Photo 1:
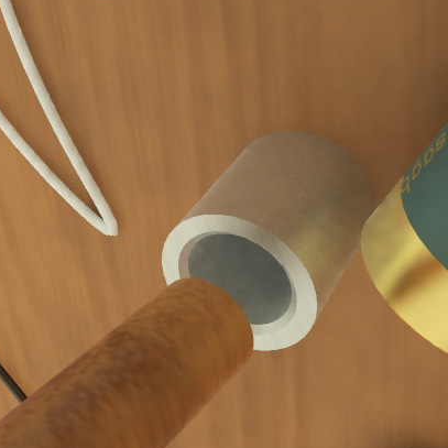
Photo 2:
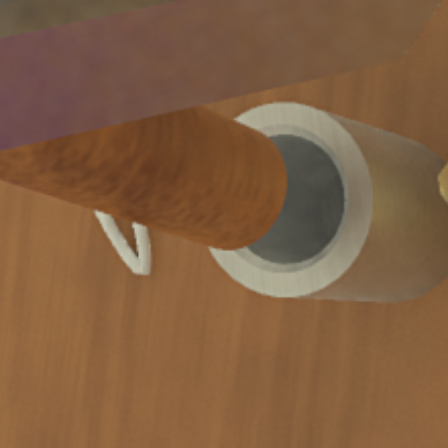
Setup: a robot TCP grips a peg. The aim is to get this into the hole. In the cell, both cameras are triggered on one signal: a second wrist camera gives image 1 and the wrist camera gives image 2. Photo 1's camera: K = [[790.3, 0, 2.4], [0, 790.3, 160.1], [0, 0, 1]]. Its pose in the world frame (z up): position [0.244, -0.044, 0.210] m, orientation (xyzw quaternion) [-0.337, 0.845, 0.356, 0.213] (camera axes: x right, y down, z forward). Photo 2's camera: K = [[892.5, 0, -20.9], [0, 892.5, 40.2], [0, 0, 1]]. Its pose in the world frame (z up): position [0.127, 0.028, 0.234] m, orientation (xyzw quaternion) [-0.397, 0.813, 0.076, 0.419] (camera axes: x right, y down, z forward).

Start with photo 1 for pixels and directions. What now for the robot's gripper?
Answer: Swing the peg's rear end 8° right and 4° away from the camera, pivoting on its leading end. Then slide it straight in.
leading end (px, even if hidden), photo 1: (208, 322)
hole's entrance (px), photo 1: (234, 284)
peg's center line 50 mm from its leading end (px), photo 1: (86, 432)
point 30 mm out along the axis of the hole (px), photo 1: (184, 353)
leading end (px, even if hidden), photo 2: (237, 189)
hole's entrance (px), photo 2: (277, 197)
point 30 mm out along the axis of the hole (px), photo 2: (199, 182)
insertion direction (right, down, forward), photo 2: [0.74, 0.21, 0.64]
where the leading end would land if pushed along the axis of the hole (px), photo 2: (279, 197)
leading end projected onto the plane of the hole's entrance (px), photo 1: (236, 284)
